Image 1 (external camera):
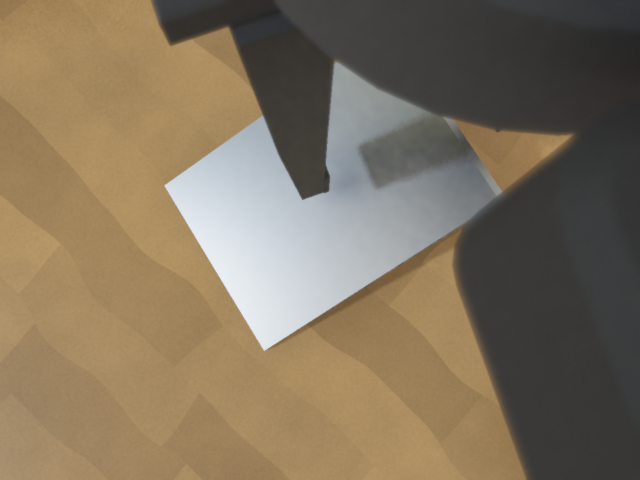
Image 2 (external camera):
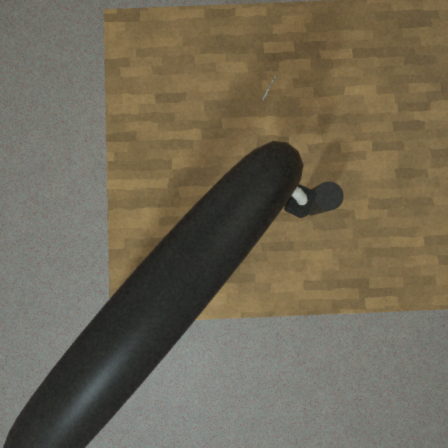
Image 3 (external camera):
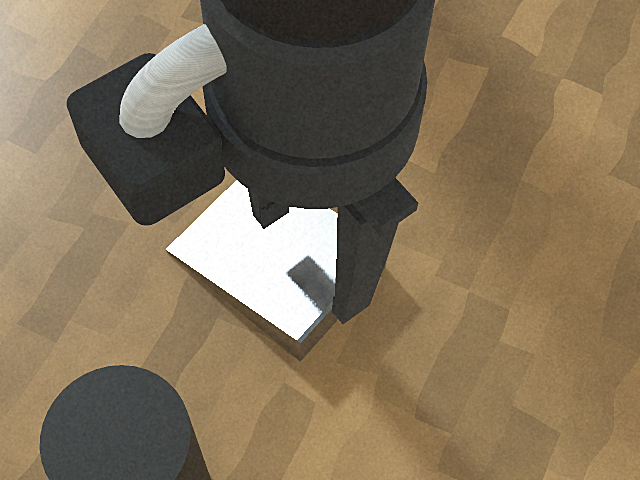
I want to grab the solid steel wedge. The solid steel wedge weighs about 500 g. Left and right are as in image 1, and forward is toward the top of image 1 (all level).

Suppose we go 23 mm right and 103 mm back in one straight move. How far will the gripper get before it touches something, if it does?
About 76 mm
